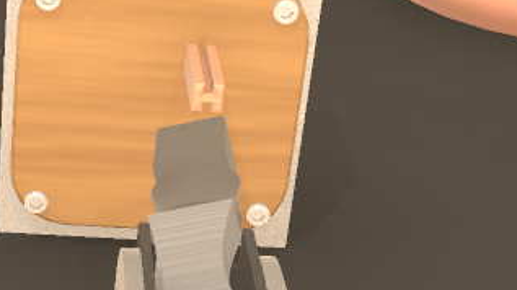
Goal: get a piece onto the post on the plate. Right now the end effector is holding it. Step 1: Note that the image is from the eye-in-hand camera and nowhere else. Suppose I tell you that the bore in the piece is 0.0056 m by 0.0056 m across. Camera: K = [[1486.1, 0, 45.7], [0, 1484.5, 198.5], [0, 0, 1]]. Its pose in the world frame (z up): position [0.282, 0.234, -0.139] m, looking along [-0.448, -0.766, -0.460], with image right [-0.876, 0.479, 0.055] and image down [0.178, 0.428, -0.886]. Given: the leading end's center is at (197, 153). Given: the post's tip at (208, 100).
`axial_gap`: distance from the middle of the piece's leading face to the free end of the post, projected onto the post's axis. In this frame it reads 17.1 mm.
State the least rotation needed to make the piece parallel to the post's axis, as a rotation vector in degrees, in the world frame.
[-3, 2, 5]
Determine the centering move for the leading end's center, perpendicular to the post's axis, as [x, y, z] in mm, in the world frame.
[-2.6, 1.5, 2.4]
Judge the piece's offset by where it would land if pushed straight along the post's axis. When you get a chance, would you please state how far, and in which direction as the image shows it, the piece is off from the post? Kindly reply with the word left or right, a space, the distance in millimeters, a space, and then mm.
left 4 mm
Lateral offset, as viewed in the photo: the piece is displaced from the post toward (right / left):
Left
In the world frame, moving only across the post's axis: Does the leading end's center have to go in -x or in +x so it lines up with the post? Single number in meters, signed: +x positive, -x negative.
-0.003
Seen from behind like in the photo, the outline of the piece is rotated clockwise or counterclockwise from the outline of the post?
counterclockwise
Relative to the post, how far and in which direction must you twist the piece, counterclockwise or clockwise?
Twist it 18° clockwise.
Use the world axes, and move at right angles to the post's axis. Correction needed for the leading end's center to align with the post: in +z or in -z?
+z
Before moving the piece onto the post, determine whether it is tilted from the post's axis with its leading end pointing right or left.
Right
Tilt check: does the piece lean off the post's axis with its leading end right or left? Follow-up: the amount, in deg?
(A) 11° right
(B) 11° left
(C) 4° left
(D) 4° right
D
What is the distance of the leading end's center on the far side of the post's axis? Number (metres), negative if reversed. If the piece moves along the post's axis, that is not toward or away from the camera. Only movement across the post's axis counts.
0.002
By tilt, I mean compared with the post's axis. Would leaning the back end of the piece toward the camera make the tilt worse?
Yes
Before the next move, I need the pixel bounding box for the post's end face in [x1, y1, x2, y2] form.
[196, 91, 219, 108]
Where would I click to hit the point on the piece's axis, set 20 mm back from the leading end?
(195, 201)
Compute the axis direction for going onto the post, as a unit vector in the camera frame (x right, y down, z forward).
[0.02, -0.46, 0.89]
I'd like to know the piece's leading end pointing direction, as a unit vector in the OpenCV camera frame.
[0.11, -0.40, 0.91]
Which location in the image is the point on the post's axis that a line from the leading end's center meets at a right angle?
(216, 141)
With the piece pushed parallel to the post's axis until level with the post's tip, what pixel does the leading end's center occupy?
(190, 111)
